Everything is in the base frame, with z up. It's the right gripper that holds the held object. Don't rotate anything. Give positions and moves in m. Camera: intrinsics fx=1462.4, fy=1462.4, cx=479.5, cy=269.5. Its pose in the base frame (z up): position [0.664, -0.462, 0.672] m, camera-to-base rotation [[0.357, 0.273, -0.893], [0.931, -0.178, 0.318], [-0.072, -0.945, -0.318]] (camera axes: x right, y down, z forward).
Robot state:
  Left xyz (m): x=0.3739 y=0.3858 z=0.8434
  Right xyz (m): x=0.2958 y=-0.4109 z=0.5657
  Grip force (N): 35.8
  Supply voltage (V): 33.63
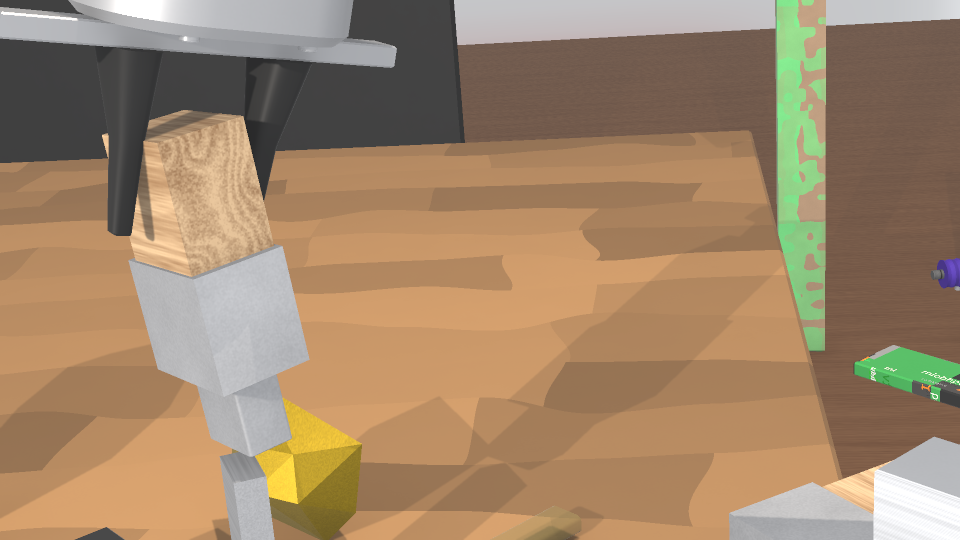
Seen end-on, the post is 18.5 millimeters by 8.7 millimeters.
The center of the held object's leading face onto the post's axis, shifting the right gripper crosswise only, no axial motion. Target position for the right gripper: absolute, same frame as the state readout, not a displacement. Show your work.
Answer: Now at x=0.2958 y=-0.4109 z=0.5657
Move by x=0.0073 y=-0.0045 z=0.0000
x: 0.2958 + 0.0073 = 0.3031
y: -0.4109 - 0.0045 = -0.4154
z: 0.5657 + 0.0000 = 0.5657
Final answer: x=0.3031 y=-0.4154 z=0.5657
